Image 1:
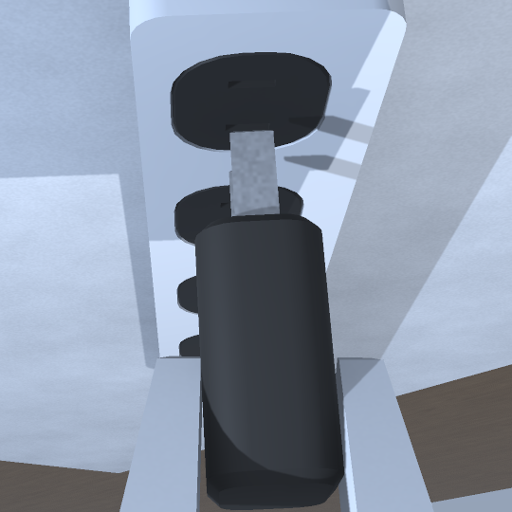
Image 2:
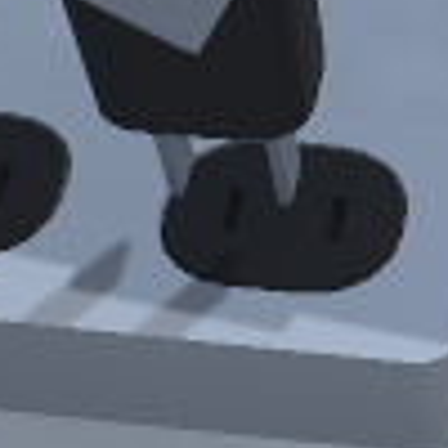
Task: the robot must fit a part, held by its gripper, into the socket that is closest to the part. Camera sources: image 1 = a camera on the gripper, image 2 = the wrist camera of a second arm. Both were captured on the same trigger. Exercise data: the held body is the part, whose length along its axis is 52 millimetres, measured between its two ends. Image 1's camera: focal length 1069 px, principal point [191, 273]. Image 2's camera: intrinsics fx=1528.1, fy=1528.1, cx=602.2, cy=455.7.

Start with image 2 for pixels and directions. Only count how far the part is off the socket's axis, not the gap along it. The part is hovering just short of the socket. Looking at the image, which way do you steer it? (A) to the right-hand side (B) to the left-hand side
A
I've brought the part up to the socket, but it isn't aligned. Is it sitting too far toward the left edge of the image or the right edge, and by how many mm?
The left edge, 4.6 mm
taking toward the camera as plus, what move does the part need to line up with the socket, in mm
+1.8 mm
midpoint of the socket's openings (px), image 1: [249, 106]
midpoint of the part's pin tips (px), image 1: [250, 152]
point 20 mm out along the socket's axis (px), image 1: [258, 229]
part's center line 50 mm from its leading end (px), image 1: [273, 482]
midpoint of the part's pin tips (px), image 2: [236, 181]
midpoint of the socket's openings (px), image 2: [284, 213]
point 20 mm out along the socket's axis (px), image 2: [259, 91]
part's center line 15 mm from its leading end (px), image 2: [214, 87]
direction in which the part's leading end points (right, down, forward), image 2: [-0.04, 0.53, 0.85]
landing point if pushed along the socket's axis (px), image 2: [243, 209]
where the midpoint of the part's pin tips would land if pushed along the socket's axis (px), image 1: [248, 122]
